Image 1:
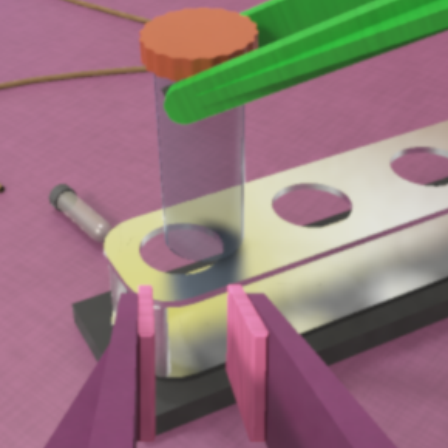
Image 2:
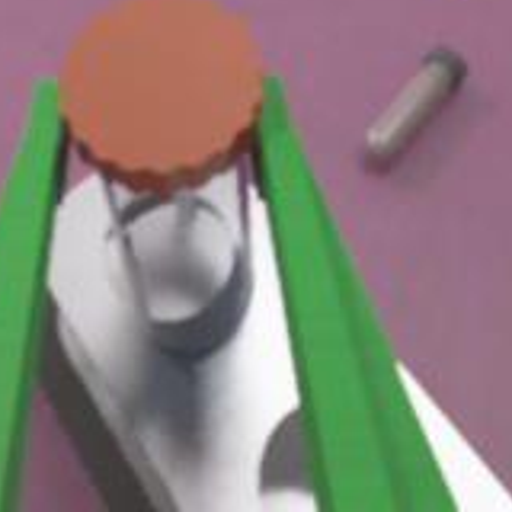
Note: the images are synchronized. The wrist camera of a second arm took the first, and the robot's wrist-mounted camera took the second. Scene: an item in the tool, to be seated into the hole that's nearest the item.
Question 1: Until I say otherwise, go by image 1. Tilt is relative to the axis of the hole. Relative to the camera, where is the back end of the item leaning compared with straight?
Toward the camera

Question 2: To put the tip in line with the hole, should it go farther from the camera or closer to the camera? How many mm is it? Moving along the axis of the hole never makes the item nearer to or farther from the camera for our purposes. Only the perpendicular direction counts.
3.5 mm closer

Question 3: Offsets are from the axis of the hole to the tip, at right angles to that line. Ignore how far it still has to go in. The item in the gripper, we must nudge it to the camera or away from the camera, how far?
To the camera, 3.5 mm.

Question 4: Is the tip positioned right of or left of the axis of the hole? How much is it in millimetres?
6.9 mm right

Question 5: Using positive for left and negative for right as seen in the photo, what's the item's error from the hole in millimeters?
-6.9 mm
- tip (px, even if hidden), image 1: [204, 238]
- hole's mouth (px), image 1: [181, 247]
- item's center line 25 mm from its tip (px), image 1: [202, 168]
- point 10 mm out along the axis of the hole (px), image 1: [179, 220]
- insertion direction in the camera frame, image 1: [0.06, 0.81, 0.58]
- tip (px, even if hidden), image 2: [192, 281]
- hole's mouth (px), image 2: [167, 249]
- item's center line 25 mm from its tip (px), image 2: [181, 215]
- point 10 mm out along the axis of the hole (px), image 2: [164, 223]
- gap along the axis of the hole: 0.6 mm
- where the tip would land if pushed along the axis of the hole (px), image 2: [192, 283]
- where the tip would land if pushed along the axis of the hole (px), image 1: [204, 239]

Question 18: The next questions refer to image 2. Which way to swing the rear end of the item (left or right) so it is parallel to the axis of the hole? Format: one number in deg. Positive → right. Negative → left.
3

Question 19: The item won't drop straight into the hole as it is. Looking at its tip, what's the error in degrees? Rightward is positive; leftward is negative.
+3°

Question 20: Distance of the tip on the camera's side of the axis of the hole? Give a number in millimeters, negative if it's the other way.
6.5
